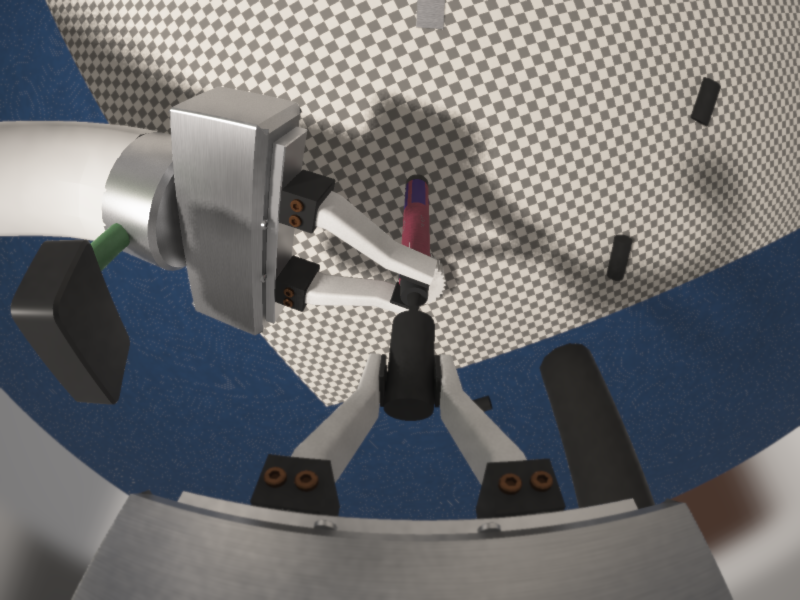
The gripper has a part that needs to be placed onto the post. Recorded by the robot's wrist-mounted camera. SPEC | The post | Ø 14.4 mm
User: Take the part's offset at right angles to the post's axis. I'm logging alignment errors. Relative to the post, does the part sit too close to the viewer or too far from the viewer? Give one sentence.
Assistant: It sits too close to the viewer.
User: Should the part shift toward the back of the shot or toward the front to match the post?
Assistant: Toward the back
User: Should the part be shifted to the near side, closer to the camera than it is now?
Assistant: No
